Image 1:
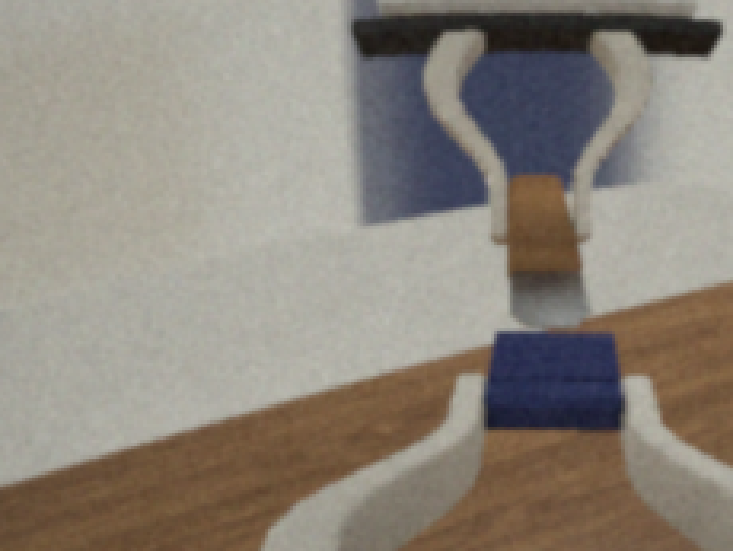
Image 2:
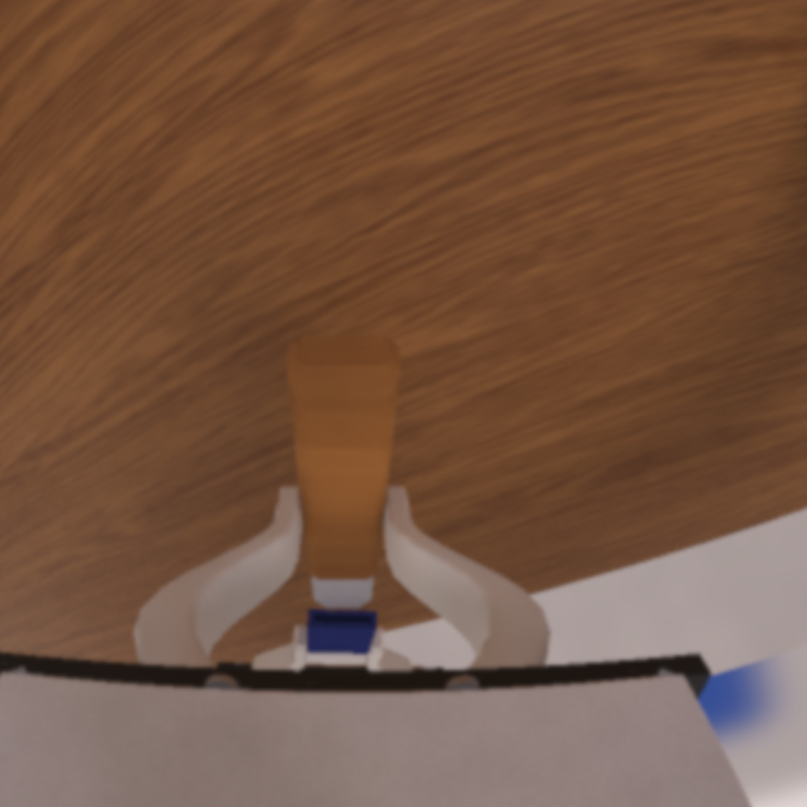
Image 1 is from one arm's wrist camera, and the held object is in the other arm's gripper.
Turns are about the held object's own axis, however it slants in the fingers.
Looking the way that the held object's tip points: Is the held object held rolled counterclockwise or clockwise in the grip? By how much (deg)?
0.0 degrees

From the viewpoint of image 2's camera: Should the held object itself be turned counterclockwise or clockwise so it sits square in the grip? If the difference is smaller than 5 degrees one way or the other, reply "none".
none
